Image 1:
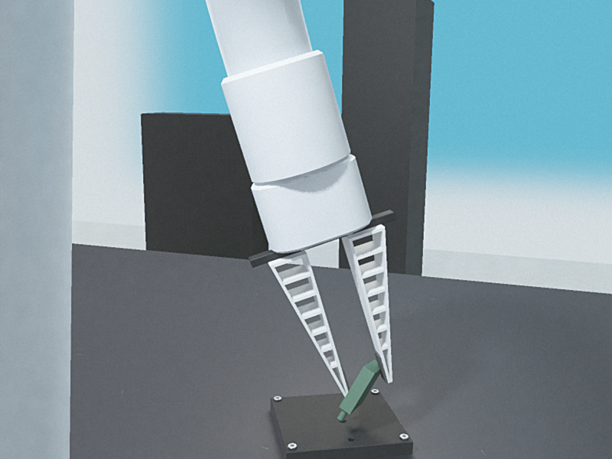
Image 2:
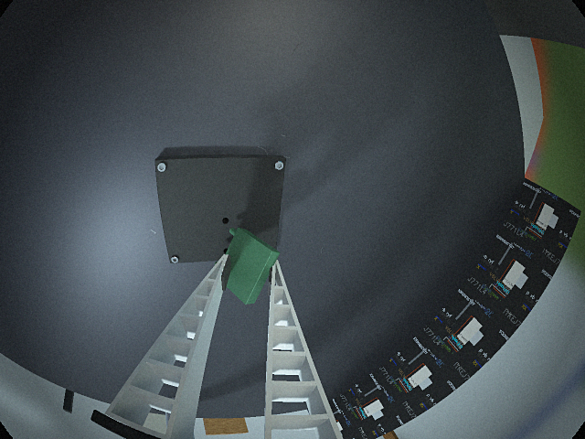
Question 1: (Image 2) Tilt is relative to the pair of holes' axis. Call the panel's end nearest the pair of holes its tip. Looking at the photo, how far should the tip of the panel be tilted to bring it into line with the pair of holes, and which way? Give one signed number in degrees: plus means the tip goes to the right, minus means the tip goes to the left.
30°
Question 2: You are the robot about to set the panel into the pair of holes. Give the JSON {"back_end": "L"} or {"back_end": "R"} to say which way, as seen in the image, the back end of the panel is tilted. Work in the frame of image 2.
{"back_end": "R"}
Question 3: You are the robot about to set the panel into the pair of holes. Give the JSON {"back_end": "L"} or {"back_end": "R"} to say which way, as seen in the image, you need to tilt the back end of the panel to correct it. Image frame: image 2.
{"back_end": "L"}
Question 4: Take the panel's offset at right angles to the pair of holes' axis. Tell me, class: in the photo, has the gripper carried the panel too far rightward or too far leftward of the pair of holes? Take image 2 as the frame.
It has carried it too far leftward.
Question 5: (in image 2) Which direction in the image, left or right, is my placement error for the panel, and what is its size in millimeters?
Left, 2.9 mm
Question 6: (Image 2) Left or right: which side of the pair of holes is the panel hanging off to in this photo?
left
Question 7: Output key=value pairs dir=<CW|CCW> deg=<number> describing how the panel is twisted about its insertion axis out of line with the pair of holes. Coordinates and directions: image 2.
dir=CW deg=31
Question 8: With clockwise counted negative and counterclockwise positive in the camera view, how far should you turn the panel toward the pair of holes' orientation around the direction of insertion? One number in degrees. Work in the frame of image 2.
+31°
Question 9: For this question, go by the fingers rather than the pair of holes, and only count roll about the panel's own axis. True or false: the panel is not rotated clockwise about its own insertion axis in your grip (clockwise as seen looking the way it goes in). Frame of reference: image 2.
False
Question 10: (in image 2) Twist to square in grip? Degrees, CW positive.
-32°
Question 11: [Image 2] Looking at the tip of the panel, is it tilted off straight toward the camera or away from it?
Toward
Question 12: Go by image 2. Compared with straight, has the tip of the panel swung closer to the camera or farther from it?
closer
